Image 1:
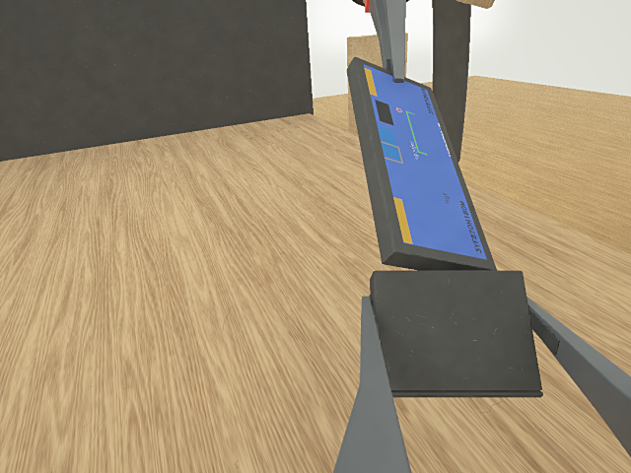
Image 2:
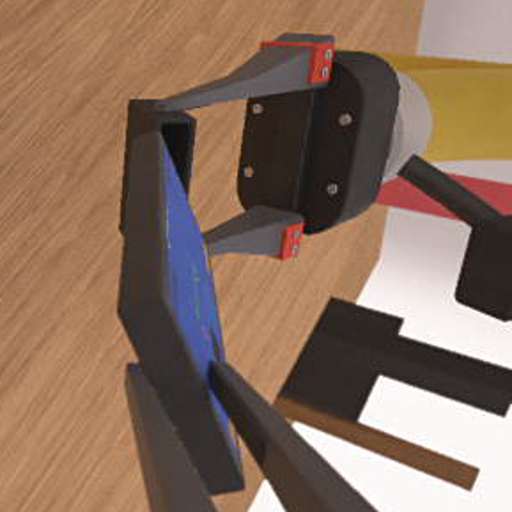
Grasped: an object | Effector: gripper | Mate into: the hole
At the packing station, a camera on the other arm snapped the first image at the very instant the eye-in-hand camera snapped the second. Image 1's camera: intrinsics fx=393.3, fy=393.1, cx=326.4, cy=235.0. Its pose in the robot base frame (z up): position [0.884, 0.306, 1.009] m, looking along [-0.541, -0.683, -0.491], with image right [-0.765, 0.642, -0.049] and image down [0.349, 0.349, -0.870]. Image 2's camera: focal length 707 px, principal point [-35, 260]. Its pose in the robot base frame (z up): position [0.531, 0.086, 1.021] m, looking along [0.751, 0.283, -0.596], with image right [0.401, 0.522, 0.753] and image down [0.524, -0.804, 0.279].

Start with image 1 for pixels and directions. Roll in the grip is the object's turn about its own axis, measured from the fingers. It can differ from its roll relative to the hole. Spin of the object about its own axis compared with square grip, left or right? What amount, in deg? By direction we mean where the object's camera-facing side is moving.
right, 26.9°
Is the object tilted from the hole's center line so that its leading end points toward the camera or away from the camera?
toward
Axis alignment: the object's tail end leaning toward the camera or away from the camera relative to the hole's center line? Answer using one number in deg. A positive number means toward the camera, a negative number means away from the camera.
-11.9
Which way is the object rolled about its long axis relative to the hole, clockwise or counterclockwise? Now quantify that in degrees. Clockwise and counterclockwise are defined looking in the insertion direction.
counterclockwise, 26.3°
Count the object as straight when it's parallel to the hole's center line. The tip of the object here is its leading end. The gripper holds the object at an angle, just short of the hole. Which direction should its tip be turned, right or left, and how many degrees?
Left, 8.6 degrees
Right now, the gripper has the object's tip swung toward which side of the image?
Right
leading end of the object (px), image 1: [442, 267]
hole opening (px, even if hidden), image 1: [443, 274]
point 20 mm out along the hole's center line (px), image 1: [438, 231]
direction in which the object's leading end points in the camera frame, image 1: [0.08, 0.84, -0.54]
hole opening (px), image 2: [168, 196]
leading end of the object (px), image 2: [171, 199]
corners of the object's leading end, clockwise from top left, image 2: [131, 139], [158, 128], [210, 255], [184, 264]
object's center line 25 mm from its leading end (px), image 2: [173, 223]
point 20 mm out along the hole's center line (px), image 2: [183, 211]
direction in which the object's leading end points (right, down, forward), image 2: [0.23, -0.43, 0.87]
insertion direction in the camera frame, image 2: [0.00, -0.36, 0.93]
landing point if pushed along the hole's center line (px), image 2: [169, 196]
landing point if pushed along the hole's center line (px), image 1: [443, 274]
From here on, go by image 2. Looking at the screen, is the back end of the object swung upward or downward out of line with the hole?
downward
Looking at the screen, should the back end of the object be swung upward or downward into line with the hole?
upward
